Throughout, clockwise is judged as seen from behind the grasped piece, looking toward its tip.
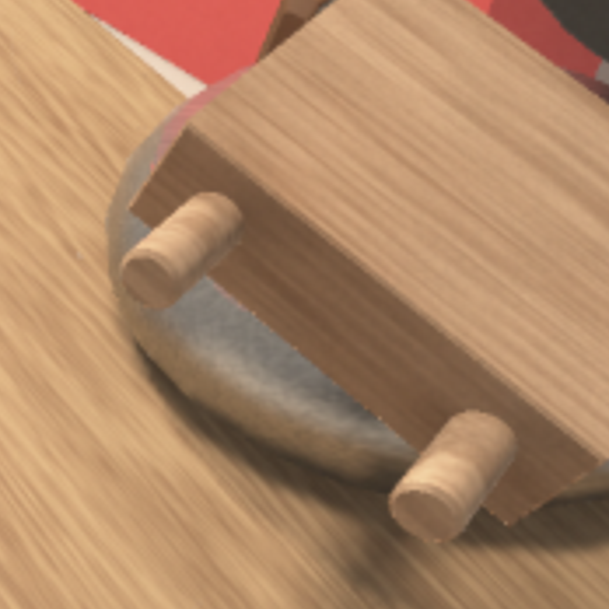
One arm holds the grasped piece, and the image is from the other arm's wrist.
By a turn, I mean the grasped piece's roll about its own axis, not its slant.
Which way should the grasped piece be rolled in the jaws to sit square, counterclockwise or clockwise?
Clockwise
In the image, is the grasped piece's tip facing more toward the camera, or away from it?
Toward
